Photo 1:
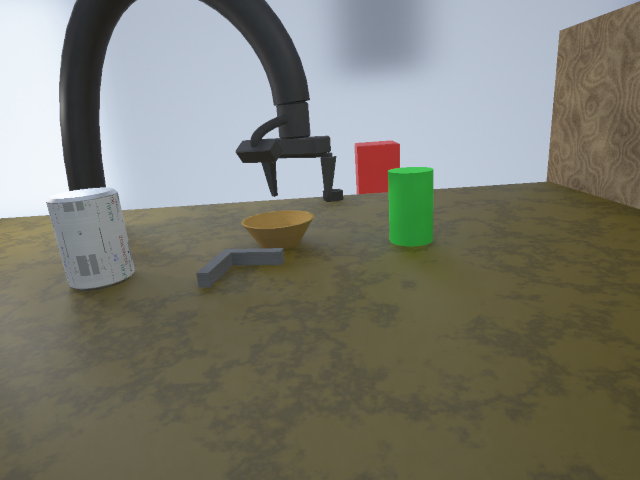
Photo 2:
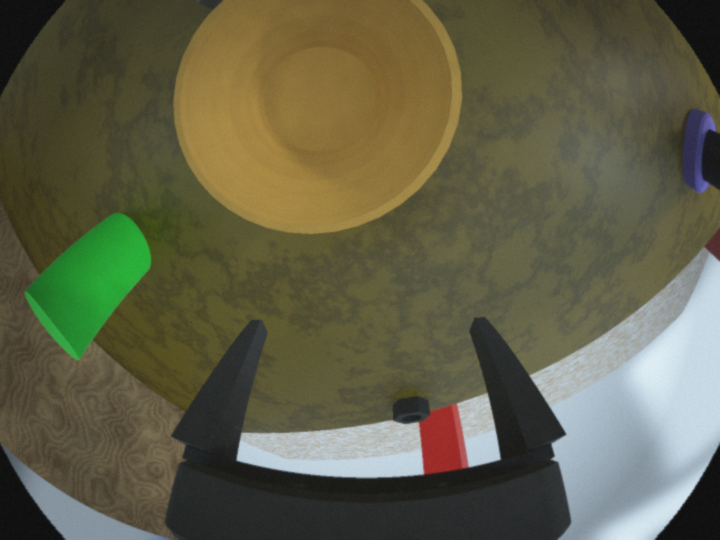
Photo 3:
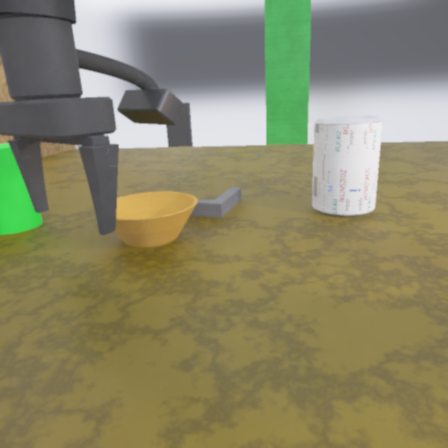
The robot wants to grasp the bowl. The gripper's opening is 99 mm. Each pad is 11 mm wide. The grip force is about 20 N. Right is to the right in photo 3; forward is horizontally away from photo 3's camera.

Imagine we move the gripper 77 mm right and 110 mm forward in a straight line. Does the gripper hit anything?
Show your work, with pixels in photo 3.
Path of the gripper's tip: (71, 221) to (179, 186)
Height above the table: 49 mm to 49 mm
Nothing is in the way.
Answer: No
